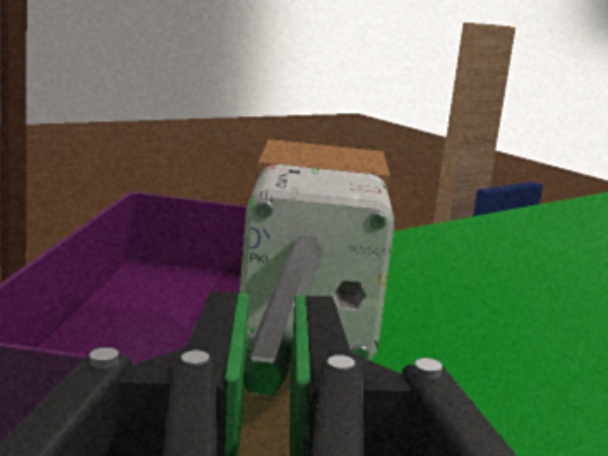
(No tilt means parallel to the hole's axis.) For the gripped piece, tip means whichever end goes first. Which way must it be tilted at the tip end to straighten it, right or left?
left
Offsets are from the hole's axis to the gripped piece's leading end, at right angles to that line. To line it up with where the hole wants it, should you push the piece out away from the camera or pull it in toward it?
Push out
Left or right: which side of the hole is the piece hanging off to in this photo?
left
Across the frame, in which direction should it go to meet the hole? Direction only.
right
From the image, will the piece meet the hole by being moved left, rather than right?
No
